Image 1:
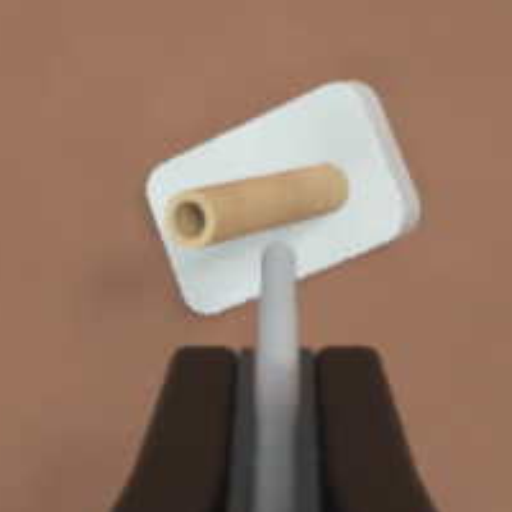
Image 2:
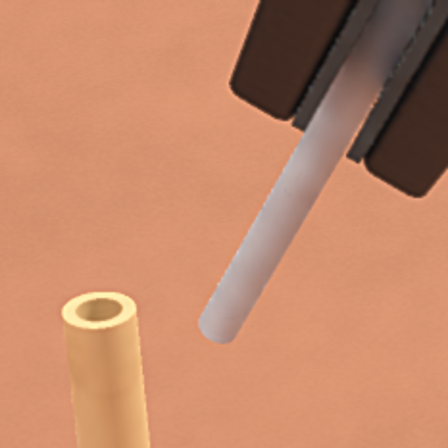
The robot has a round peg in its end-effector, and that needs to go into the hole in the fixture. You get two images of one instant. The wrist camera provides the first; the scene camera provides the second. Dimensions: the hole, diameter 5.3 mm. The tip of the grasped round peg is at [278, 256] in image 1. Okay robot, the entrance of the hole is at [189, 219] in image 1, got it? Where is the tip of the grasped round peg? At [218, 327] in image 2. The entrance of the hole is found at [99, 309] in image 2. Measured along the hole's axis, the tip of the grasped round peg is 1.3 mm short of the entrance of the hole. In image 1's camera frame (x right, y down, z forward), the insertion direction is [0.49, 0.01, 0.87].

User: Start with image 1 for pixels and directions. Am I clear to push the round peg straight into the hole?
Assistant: Not yet. Swing the round peg's rear end 21° up in the image and 25° away from the camera, pivoting on its tip. Shift the round peg 8 mm up in the image and 13 mm away from the camera. Then guide it straight in.
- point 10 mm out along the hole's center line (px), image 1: [147, 229]
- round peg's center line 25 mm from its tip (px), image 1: [277, 344]
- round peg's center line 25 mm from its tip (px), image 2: [300, 183]
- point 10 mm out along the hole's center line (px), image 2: [90, 229]
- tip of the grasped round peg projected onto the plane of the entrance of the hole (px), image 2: [218, 337]
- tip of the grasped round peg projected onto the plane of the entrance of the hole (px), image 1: [283, 255]

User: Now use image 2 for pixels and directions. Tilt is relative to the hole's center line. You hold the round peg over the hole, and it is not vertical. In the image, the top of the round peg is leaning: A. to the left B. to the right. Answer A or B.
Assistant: B

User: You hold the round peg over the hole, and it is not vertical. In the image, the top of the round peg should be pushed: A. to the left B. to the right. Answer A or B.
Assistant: A

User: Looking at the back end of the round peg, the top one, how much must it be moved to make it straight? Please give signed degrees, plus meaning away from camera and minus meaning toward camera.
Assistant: +24°

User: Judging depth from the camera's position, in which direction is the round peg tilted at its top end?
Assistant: Toward the camera's position
